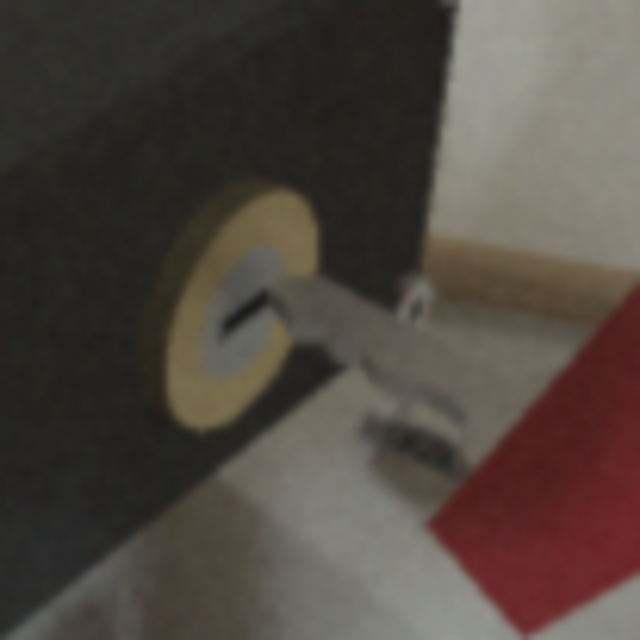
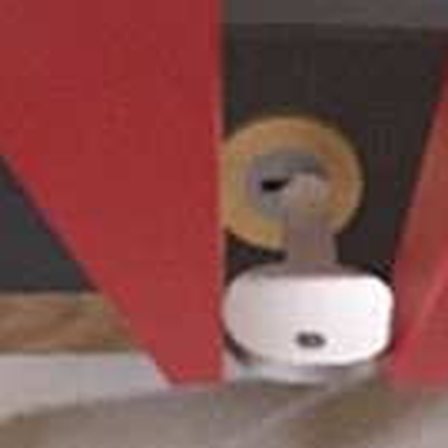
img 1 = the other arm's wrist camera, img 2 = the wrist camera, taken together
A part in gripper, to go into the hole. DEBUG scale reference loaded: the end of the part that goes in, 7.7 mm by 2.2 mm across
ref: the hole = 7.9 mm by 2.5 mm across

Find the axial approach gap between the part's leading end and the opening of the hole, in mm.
1.5 mm

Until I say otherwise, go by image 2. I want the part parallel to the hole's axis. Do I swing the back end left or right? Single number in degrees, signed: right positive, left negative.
2

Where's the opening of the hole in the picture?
(285, 185)

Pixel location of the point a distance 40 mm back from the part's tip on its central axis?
(309, 333)

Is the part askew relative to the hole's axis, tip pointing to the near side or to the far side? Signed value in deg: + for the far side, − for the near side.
-1

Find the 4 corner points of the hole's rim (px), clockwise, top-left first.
(260, 178), (310, 179), (309, 192), (260, 192)

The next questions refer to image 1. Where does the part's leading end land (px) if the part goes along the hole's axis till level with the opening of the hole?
(261, 285)

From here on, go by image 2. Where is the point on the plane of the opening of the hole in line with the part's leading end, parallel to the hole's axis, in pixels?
(303, 175)

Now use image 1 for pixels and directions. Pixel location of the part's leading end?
(273, 290)

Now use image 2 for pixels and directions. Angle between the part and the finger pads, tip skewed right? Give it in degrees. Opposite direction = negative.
2

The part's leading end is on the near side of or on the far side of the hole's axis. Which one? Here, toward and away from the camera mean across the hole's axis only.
Near side

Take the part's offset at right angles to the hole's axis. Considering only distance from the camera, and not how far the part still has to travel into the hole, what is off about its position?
It is too close to the camera

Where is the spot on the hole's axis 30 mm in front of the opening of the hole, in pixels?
(294, 287)

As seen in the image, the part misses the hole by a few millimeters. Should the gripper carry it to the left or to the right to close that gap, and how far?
To the left, 3.0 mm

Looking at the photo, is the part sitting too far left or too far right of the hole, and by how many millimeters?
Too far right, 3.0 mm

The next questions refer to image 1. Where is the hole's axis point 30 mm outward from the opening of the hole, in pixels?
(494, 436)

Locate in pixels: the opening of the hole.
(243, 313)

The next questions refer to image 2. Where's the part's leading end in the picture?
(303, 180)

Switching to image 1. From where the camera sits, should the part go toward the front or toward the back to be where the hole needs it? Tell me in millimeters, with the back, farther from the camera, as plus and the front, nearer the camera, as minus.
-1.0 mm

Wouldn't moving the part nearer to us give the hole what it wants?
Yes
